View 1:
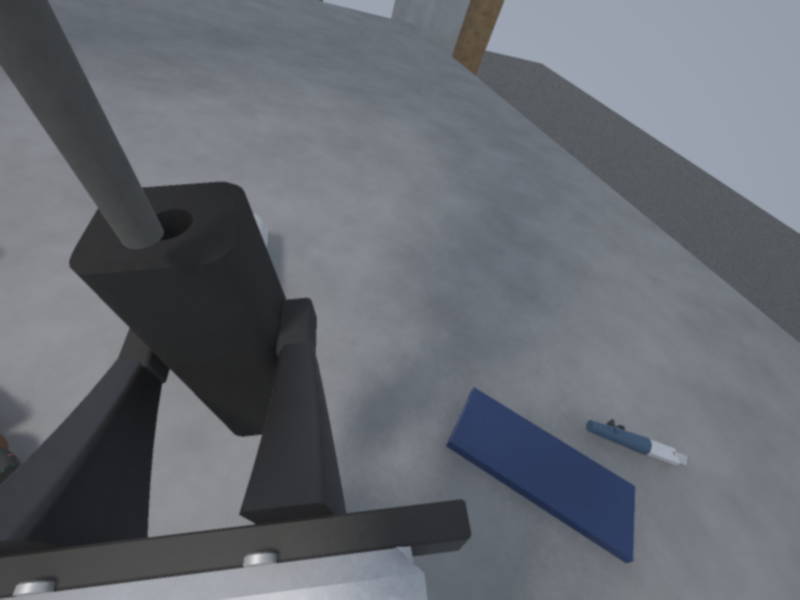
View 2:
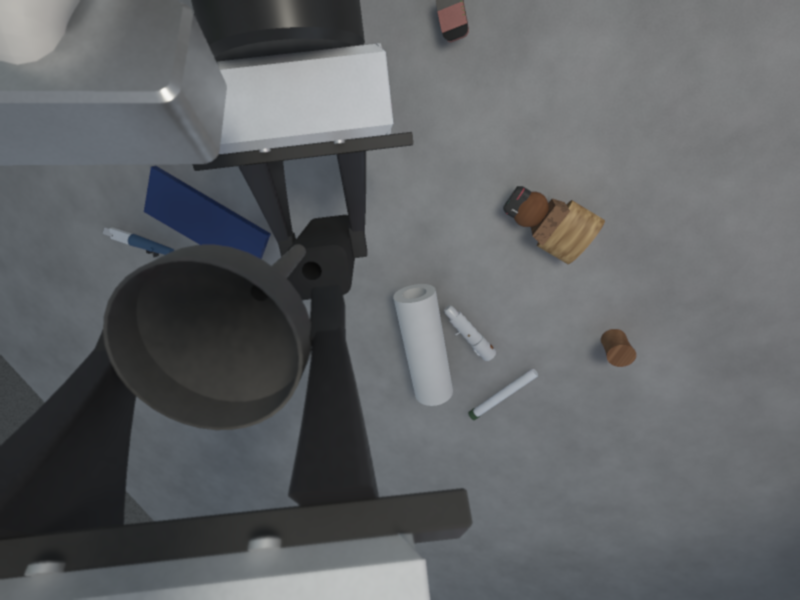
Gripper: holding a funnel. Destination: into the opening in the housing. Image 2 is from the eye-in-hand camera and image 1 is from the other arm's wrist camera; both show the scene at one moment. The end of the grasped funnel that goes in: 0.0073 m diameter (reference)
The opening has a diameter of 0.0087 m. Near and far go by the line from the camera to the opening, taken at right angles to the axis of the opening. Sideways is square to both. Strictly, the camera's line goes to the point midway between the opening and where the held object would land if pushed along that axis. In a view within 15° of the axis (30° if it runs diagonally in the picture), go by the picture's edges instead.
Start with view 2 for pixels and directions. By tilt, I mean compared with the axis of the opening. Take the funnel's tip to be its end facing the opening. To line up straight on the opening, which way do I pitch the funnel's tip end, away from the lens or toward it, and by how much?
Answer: Away from the lens, 3°

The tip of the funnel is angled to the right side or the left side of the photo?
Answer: It is angled to the right side.

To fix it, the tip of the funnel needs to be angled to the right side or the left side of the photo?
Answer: It needs to be angled to the left side.

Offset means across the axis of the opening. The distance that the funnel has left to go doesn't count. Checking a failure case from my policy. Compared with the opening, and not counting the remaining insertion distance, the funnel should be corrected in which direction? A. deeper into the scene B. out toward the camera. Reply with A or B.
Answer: A
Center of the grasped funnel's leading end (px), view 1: (142, 235)
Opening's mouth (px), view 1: (168, 224)
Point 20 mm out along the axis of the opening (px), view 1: (102, 118)
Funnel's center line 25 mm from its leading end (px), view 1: (36, 54)
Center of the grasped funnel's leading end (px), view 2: (298, 251)
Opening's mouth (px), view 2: (311, 270)
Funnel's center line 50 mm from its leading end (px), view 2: (257, 295)
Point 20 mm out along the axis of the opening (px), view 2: (304, 286)
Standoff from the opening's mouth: 7.0 mm
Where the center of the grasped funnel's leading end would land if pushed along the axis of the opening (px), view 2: (301, 247)
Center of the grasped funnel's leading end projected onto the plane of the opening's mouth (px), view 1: (164, 267)
